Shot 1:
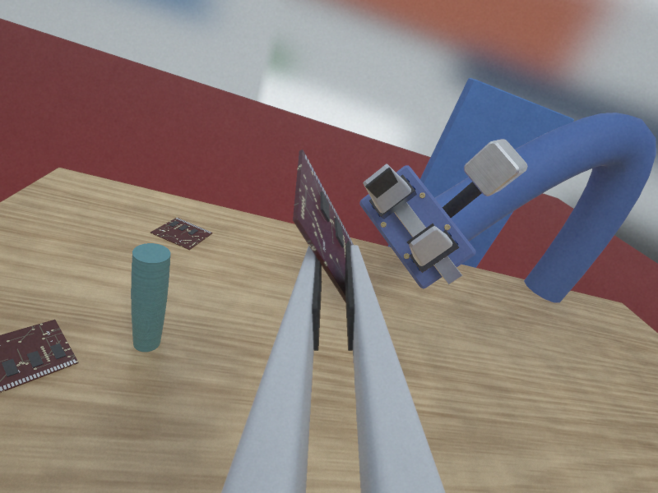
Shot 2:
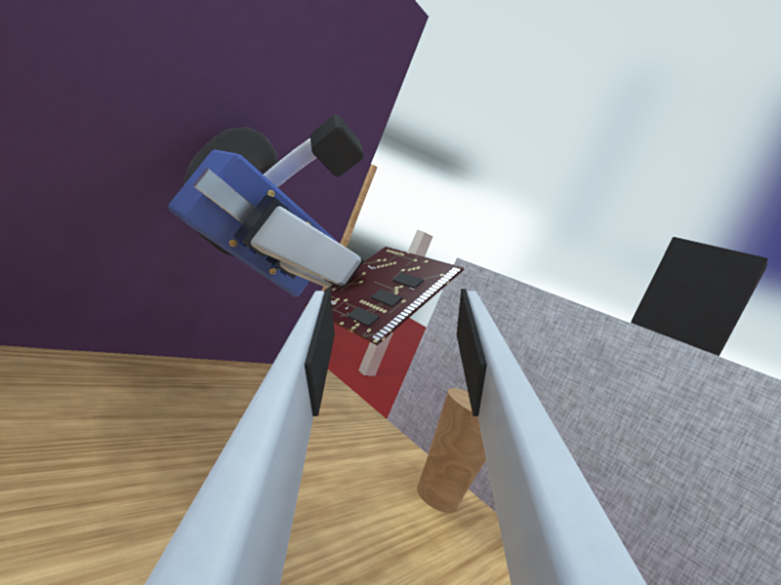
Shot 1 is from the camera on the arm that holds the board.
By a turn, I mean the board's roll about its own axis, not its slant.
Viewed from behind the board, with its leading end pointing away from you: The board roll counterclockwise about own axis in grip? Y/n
Yes
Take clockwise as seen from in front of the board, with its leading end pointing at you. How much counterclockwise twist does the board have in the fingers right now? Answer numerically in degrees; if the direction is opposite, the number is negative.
-25
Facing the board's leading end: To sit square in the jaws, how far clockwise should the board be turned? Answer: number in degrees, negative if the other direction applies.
-25
